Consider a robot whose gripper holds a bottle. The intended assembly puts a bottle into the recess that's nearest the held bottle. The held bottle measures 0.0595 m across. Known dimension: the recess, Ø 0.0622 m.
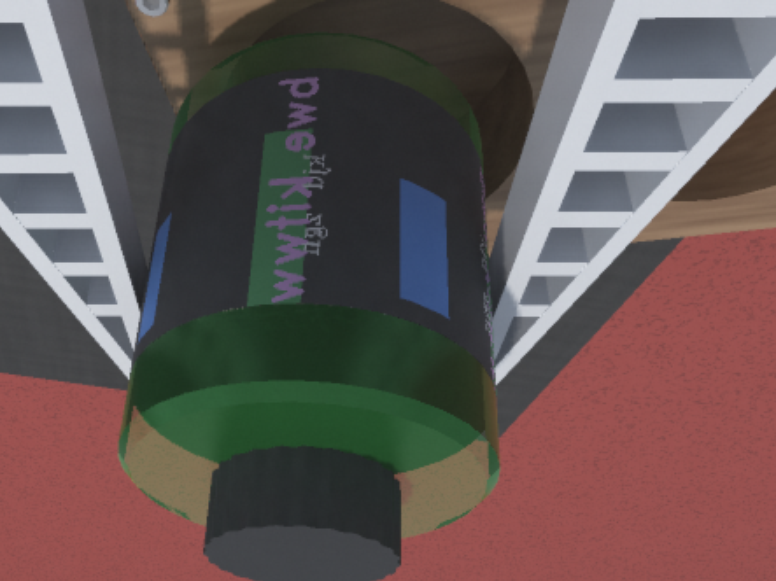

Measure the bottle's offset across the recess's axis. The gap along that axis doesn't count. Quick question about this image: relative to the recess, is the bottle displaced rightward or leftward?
It's displaced leftward.
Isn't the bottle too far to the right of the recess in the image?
No
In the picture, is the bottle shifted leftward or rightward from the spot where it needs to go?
It's shifted leftward.
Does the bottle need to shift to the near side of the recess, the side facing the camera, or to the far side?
far
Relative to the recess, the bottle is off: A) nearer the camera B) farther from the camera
A
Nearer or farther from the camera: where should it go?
farther
